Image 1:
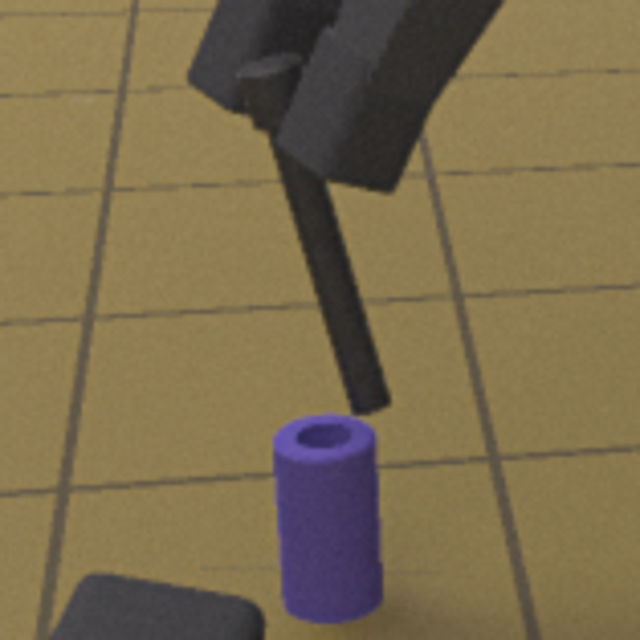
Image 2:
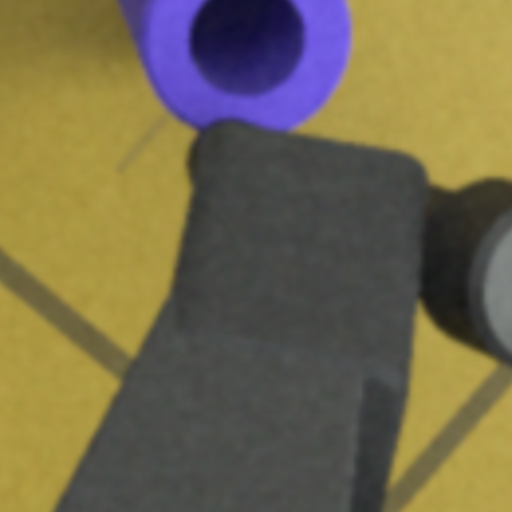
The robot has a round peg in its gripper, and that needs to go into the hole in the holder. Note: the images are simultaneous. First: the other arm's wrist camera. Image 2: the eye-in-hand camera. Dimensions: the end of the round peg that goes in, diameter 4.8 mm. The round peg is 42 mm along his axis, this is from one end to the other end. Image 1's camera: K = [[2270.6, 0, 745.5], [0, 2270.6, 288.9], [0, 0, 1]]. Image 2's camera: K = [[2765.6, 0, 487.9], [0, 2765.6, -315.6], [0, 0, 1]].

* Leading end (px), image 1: x=371, y=406
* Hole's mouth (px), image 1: x=324, y=435
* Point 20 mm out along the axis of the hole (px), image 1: x=315, y=272
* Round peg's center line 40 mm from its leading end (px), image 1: x=272, y=75
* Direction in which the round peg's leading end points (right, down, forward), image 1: [0.21, 0.91, 0.35]
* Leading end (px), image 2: x=228, y=161
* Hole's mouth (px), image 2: x=247, y=38
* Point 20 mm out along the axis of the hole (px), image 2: x=296, y=122
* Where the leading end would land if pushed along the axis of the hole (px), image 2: x=225, y=154
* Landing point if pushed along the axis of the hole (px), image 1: x=372, y=419
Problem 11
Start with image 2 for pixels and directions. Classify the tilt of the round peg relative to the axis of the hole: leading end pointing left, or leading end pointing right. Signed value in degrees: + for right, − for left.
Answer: -12
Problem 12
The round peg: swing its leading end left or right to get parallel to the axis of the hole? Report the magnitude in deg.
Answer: Right, 12°
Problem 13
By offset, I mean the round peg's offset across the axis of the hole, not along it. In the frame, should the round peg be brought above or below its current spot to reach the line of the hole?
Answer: Above
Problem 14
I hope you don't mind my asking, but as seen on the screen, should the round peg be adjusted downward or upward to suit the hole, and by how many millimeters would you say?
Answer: Upward, 6.4 mm
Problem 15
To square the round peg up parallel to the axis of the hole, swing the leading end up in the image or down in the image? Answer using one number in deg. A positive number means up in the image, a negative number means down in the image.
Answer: +6
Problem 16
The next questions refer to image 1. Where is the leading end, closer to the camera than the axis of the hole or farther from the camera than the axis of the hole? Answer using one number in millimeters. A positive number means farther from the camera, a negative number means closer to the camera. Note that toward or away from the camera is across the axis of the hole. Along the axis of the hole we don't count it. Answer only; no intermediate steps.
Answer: +3.5
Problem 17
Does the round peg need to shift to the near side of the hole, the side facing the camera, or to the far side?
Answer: near
